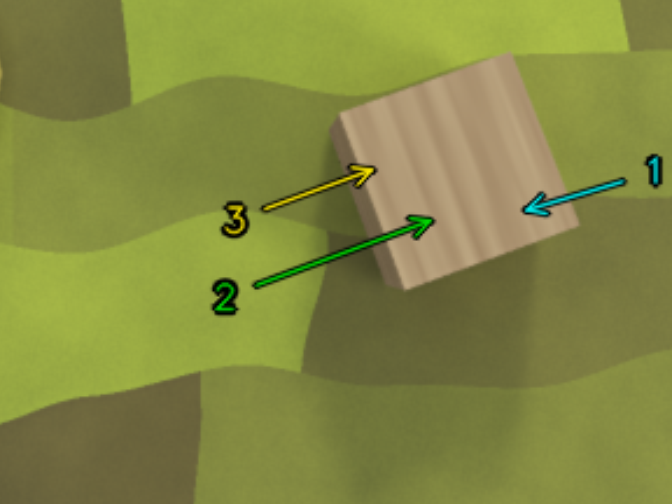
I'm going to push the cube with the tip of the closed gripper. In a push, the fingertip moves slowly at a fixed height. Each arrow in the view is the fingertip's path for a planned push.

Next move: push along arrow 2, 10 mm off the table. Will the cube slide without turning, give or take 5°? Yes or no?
No
